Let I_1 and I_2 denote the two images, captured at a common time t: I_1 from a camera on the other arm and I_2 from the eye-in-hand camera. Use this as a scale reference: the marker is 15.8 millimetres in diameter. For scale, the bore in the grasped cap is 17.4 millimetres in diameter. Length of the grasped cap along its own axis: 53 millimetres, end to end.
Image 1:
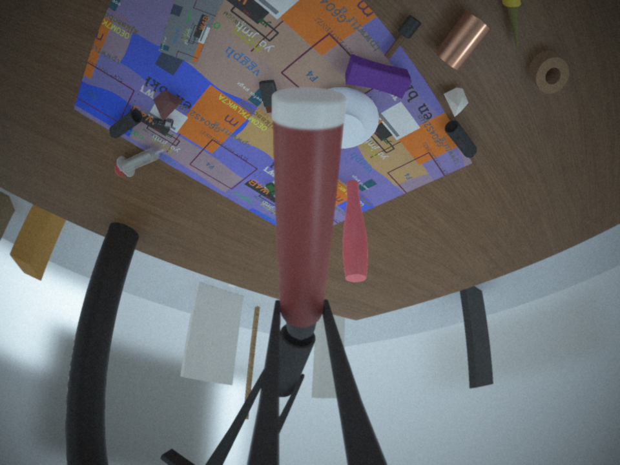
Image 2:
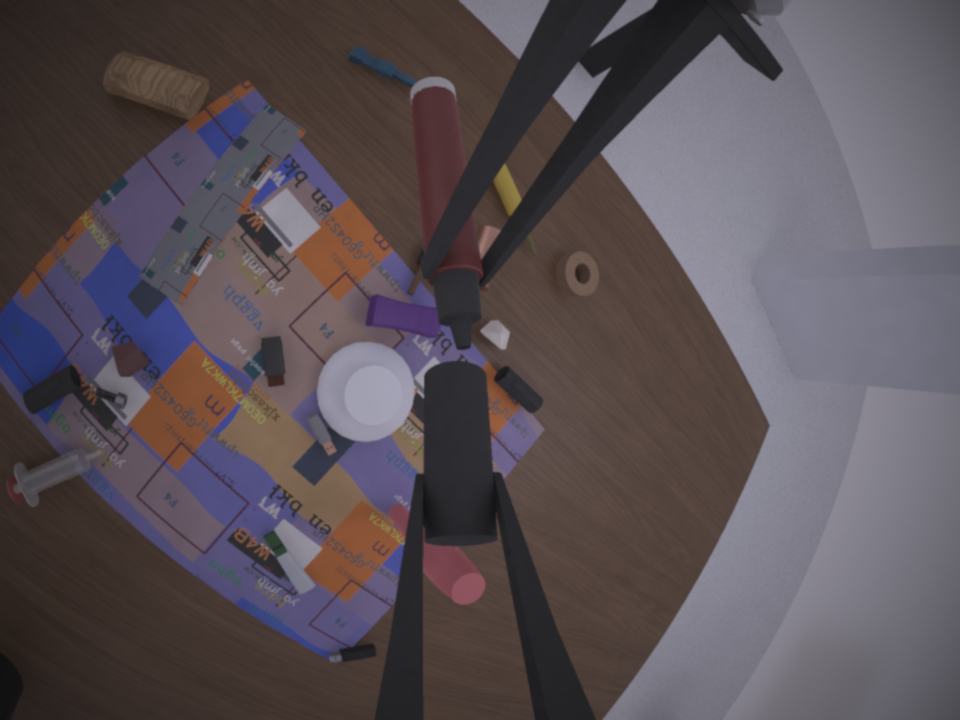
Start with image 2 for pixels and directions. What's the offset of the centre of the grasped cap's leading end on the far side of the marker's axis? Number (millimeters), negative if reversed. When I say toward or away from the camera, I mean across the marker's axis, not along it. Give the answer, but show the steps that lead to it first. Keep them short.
Image 2: leading end at [455, 377], marker at [463, 347]
Image 1: leading end at [298, 334], marker at [300, 336]
Let g be the gap along the axis, d the offset away from image 2's camera, and s the offset to the right in image 2
s ≈ -3.9 mm
In image 2 it looks 9.1 mm out along the axis: 0.96 g + 0.27 d = 9.1
In image 1 it looks -0.7 mm out along the axis: 0.5 g - 0.76 d + 0.42 s = -0.7
Solving: g = 8.3 mm, d = 4.2 mm
=> 4.2

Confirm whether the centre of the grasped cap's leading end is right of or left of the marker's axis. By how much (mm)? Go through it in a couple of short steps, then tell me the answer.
Leading end at [455, 377], marker at [463, 347]
Gap along the axis ≈ 8.2 mm
Pushed straight on, it lands at [452, 352]
Its miss has a component of 11.9 px left
Scale that way ≈ 3.07 px/mm
Offset = 11.9 / 3.07 = 3.9 mm
=> 3.9 mm left

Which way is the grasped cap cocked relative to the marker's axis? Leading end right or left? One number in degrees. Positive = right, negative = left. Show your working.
Leading end at [455, 377]
50 mm back along its center line: [460, 531]
If it were straight, that would be at [474, 530]
The difference has a component of 12.6 px left
At about 3.36 px/mm, that's 12.6 / 3.36 = 3.8 mm
Its rear end leans asin(3.8 / 50) = 4° that way, so its leading end points right
=> 4

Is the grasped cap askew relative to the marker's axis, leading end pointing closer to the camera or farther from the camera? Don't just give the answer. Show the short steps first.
If it were straight, the grasped cap would be seen about 78° from end-on
It's seen about 60° from end-on
Its rear end leans 78 - 60 = 18° closer to the camera, so its leading end points farther from the camera
=> farther
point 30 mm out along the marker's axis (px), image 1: [299, 359]
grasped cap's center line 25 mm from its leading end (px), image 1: [288, 361]
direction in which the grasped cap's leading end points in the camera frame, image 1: [0.25, -0.87, -0.42]
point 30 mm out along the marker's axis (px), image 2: [475, 441]
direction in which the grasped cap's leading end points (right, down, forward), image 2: [-0.05, -0.85, 0.53]
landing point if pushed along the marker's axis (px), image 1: [298, 327]

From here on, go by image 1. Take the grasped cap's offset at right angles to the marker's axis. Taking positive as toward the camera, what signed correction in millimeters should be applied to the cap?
+5.6 mm

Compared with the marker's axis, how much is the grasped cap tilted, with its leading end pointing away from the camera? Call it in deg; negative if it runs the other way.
14
